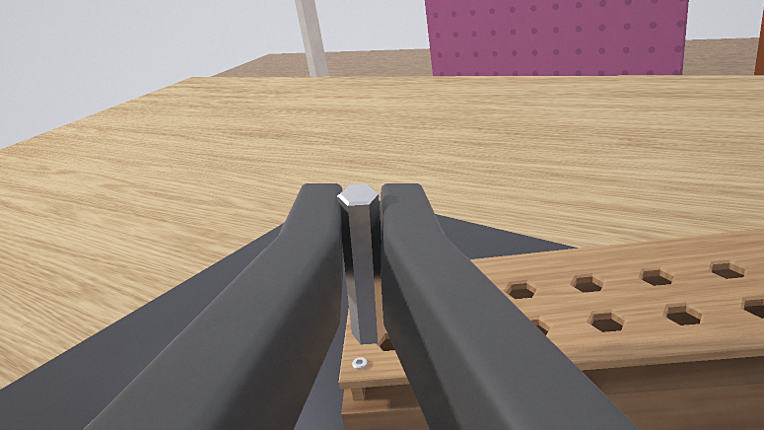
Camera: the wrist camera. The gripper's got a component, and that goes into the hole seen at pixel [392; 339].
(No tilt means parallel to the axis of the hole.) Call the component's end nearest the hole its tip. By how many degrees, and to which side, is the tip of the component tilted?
4.9° to the left
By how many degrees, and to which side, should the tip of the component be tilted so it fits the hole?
4.9° to the right
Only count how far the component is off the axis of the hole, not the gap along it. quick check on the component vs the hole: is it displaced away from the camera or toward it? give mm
toward the camera, 10.1 mm
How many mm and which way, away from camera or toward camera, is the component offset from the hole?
10.1 mm toward the camera.
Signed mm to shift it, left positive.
-5.9 mm
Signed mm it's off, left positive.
5.9 mm
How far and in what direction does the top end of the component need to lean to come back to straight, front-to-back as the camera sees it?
9.9° away from the camera
